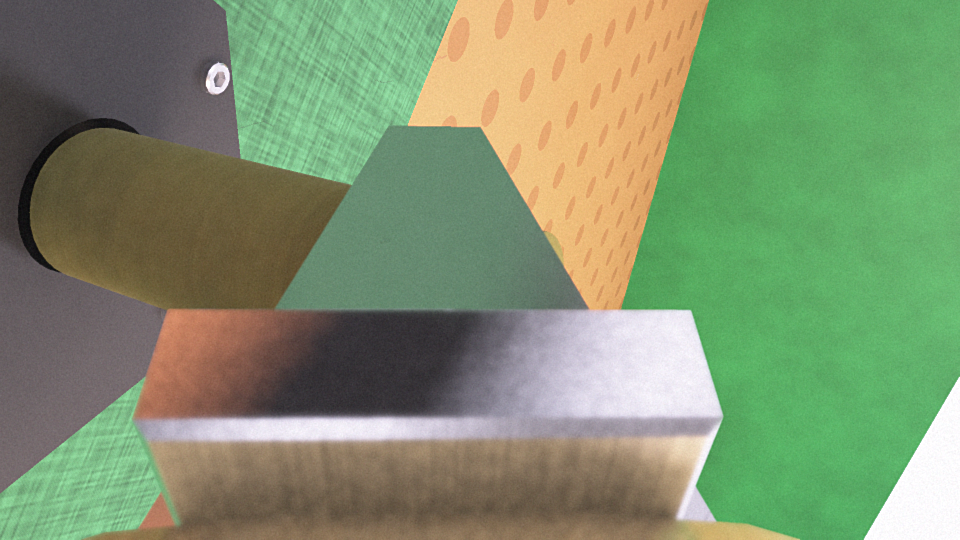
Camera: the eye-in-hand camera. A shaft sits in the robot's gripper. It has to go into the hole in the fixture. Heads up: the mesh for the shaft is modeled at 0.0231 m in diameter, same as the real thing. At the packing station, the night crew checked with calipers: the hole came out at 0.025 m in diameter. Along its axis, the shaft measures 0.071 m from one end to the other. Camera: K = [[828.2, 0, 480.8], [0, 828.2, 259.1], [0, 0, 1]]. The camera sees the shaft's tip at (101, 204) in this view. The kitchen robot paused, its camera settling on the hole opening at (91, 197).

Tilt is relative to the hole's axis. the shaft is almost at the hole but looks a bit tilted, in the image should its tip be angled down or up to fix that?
its tip should be angled up.
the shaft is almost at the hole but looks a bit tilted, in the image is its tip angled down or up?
its tip is angled down.
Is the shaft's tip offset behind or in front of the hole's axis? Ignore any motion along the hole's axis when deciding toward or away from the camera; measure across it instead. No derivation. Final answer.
in front
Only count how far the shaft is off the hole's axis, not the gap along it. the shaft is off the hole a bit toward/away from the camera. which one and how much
toward, 1.3 mm
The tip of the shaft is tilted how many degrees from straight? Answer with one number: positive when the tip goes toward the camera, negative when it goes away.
-6°
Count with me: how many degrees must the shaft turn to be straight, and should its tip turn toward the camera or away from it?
6 degrees, toward the camera.
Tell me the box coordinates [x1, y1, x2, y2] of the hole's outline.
[17, 118, 153, 272]
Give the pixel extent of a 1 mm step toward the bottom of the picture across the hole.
6.6
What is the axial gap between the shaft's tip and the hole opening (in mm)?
3.5
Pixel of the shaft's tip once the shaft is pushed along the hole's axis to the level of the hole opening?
(84, 197)
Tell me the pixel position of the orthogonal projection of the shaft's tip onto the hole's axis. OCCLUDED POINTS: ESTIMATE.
(108, 204)
